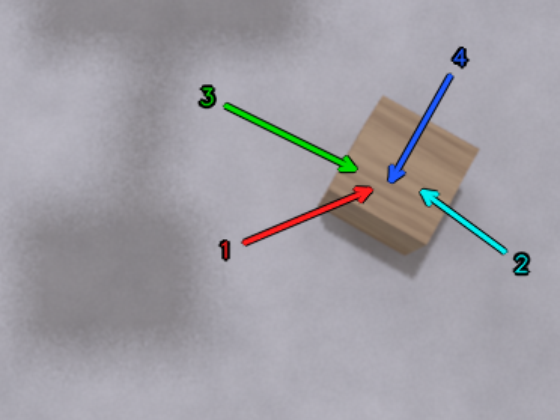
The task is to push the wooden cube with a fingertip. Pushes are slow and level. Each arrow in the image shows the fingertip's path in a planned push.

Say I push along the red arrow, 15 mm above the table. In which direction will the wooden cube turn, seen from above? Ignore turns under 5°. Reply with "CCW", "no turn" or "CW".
CW
